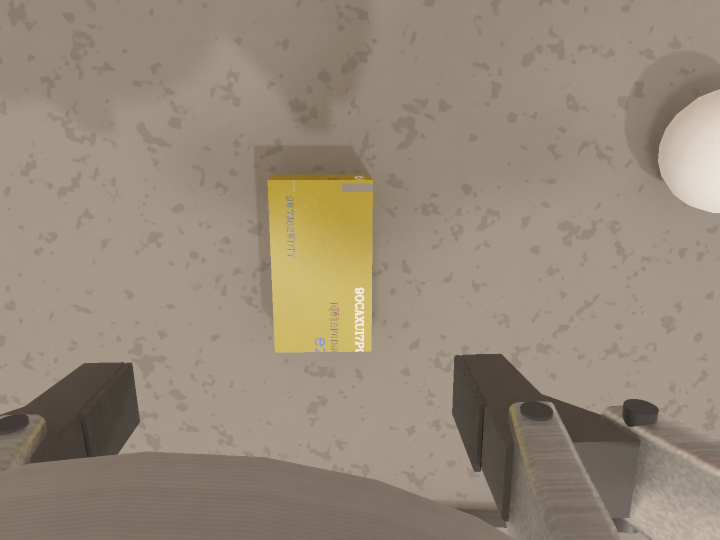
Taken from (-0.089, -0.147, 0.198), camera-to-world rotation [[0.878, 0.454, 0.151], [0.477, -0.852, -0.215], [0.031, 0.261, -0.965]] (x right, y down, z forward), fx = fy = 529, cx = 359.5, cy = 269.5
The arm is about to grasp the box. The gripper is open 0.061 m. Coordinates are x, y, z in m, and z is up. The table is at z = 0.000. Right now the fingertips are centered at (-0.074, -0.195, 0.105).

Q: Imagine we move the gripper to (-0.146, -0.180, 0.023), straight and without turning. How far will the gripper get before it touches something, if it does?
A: All the way

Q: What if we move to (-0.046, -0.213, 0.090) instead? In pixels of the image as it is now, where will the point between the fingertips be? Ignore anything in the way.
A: (370, 470)

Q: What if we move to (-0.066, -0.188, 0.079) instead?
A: (347, 329)

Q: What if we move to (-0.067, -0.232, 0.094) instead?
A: (253, 509)
